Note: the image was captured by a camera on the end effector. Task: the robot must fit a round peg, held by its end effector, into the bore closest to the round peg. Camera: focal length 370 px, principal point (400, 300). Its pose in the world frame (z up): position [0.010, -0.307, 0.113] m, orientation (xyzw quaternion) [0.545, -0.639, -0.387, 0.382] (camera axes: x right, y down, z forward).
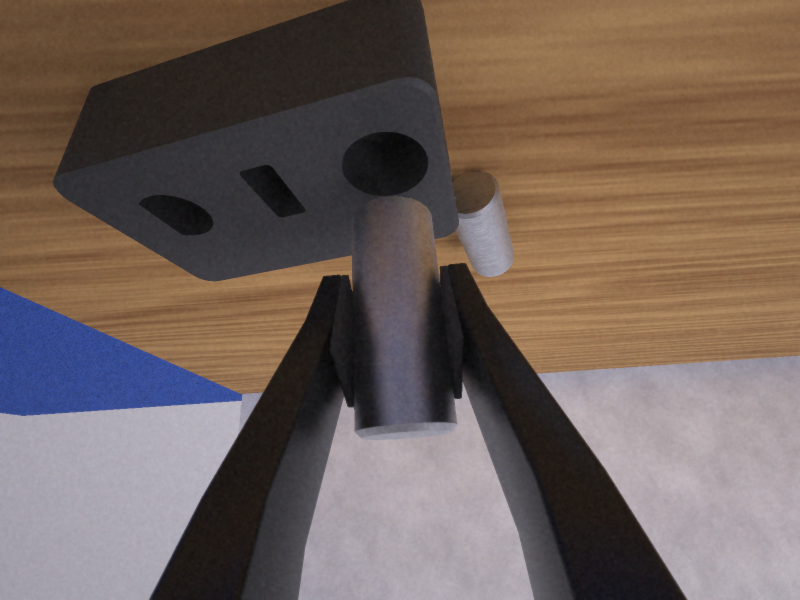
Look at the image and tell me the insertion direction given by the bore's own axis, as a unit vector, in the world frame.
[0.00, 0.00, -1.00]
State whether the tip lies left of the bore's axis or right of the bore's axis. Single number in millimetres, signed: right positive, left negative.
0.7
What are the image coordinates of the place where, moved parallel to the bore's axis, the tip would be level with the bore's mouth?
(389, 193)
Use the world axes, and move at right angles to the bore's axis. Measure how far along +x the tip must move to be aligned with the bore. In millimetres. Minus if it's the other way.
11.1
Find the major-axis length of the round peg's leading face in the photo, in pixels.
70
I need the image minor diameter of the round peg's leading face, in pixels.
43
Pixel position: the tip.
(391, 219)
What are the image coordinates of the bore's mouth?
(385, 167)
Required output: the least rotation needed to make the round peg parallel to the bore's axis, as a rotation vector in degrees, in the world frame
[0, 0, 0]
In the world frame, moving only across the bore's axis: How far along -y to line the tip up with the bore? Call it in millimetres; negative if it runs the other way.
0.3
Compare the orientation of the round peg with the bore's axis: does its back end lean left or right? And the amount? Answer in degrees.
0 degrees
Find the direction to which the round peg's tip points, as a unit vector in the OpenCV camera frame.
[-0.07, -0.91, 0.41]
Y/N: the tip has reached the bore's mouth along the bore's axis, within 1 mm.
no
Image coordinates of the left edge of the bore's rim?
(342, 170)
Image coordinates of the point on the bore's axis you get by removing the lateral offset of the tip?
(387, 194)
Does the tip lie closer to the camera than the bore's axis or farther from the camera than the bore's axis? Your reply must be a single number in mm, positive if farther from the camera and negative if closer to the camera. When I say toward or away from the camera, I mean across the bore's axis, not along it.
11.0
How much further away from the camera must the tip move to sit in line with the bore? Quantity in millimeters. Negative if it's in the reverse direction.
-11.0
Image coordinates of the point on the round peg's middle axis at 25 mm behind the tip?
(396, 295)
